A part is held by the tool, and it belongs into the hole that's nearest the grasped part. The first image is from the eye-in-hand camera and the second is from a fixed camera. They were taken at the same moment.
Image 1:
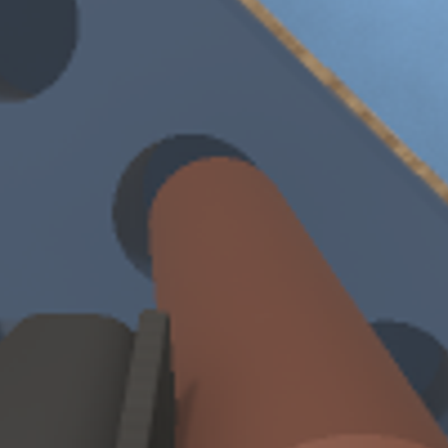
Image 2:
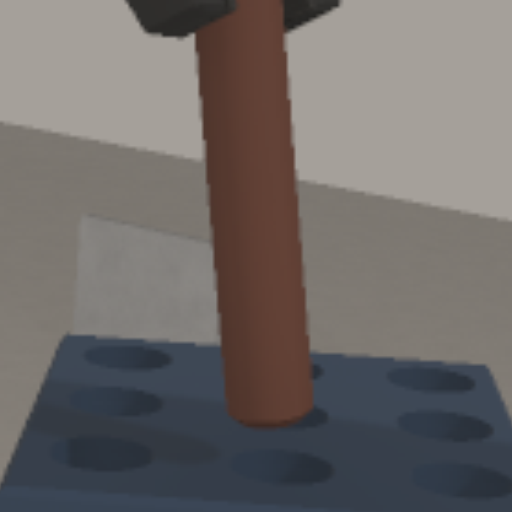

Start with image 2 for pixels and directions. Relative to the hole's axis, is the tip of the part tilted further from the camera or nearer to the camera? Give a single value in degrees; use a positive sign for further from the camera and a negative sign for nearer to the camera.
3.3
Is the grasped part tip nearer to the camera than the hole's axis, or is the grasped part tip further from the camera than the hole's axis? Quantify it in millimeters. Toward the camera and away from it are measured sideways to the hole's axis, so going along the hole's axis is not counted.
3 mm nearer
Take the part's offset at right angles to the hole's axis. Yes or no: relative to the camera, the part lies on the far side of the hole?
No
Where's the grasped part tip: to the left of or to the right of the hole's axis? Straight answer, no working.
Left
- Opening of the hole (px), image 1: (192, 213)
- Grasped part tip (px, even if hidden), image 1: (217, 222)
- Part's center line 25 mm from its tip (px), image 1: (235, 273)
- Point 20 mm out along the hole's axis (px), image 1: (174, 236)
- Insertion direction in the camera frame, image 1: [0.00, 0.01, 1.00]
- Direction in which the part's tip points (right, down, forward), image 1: [-0.14, -0.06, 0.99]
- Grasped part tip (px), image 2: (271, 417)
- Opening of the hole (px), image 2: (281, 466)
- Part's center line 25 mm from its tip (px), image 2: (260, 284)
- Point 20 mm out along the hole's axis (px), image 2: (289, 361)
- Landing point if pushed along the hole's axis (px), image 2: (266, 470)
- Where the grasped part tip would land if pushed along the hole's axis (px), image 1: (223, 212)
